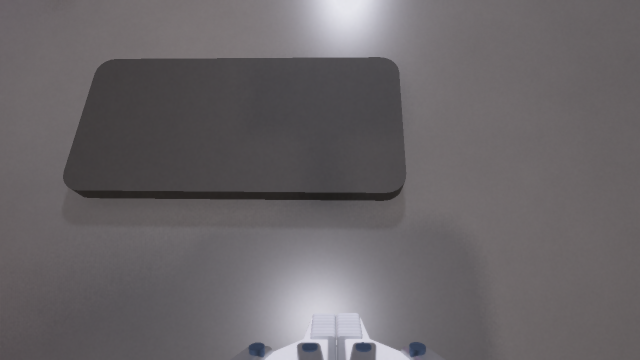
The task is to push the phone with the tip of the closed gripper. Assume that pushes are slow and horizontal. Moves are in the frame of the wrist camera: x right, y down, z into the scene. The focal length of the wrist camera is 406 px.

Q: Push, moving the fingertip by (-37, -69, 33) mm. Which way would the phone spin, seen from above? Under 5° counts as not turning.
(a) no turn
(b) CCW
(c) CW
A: a
